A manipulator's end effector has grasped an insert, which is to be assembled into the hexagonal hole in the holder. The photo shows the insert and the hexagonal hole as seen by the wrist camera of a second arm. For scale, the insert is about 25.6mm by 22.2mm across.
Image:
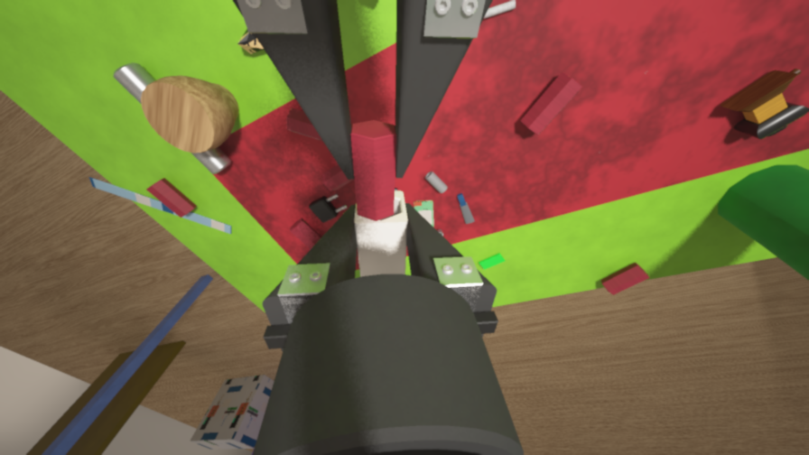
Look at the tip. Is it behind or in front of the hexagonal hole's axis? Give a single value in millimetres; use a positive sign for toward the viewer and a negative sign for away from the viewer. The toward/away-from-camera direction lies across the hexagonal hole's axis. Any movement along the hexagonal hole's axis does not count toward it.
4.4
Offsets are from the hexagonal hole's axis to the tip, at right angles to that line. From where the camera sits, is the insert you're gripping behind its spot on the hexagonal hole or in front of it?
In front
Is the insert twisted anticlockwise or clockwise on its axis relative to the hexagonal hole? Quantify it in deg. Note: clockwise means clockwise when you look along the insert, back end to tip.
0°
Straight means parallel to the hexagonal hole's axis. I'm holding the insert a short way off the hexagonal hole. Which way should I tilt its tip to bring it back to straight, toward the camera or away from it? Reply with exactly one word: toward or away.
toward
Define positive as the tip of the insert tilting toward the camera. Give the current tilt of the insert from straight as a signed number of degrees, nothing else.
-2
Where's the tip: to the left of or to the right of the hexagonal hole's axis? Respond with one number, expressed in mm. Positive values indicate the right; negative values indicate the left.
-3.3
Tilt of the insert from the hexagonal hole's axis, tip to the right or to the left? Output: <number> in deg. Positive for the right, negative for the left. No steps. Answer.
-1
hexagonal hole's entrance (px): [380, 205]
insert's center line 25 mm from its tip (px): [374, 173]
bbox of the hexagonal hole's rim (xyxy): [360, 194, 401, 218]
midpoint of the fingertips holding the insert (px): [375, 170]
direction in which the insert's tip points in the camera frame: [-0.05, 0.76, 0.65]
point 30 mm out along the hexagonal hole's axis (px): [379, 162]
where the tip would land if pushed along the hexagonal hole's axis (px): [375, 210]
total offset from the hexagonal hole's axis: 5.5 mm
